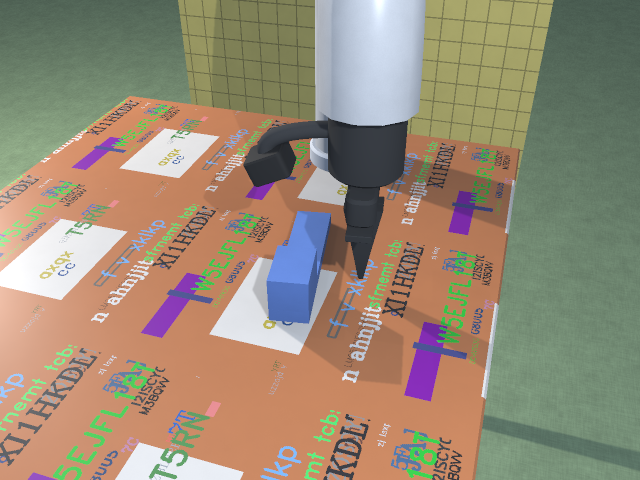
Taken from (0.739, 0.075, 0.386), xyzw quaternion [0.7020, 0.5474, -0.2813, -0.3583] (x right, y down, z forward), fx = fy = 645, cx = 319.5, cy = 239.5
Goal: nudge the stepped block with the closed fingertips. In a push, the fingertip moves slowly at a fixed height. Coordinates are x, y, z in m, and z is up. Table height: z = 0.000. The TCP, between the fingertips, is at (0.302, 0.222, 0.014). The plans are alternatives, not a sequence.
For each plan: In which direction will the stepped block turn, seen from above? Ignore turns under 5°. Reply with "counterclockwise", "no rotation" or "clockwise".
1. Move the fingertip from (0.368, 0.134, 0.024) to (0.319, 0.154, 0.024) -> no rotation
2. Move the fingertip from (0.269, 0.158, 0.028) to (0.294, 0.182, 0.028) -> no rotation
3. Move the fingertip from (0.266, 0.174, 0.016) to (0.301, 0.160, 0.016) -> no rotation
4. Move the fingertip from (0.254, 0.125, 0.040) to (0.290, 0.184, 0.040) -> no rotation
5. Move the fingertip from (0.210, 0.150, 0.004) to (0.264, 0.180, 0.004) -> clockwise
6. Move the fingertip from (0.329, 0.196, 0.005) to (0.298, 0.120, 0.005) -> clockwise
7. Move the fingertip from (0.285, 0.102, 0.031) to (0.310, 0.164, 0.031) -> counterclockwise
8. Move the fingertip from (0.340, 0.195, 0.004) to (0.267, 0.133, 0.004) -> clockwise
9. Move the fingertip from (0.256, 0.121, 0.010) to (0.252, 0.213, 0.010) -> clockwise
